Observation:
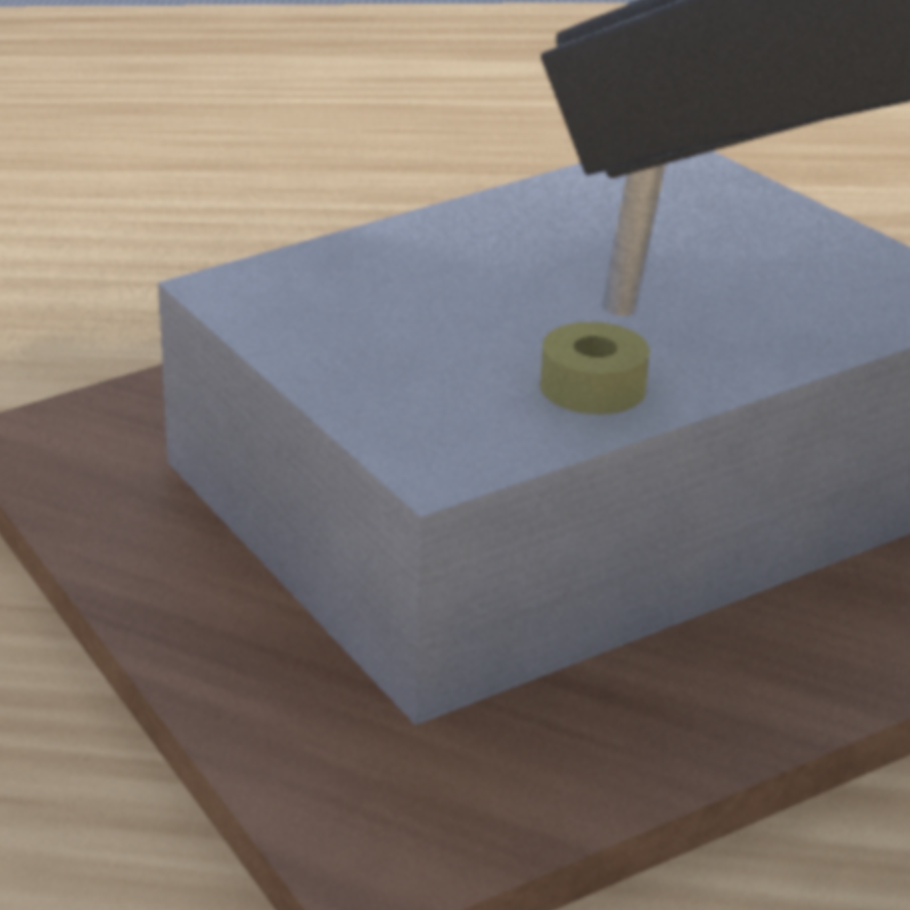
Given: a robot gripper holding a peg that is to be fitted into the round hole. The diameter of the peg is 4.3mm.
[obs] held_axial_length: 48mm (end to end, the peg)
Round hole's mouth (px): (595, 346)
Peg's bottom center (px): (619, 306)
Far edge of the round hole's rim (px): (596, 336)
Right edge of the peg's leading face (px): (636, 309)
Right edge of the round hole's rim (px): (618, 348)
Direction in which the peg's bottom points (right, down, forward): [0.01, 0.83, 0.56]
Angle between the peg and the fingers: 54°
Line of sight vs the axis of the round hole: 60°
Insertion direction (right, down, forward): [0.08, 0.87, 0.49]
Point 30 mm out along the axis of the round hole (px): (612, 129)
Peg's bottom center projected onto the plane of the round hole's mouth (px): (615, 350)
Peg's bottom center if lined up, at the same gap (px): (599, 303)
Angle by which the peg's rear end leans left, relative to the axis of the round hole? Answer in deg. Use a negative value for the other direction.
-5
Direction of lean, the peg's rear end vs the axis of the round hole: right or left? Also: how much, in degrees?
Right, 5°
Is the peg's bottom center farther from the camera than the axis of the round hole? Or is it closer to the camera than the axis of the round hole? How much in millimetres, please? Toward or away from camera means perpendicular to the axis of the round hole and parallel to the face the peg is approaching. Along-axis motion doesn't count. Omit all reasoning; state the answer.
Closer, 0.6 mm
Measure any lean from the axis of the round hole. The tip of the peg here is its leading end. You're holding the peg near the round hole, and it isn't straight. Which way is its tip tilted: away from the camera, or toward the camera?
away
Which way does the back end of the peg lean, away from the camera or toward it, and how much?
Toward the camera, 3 degrees.
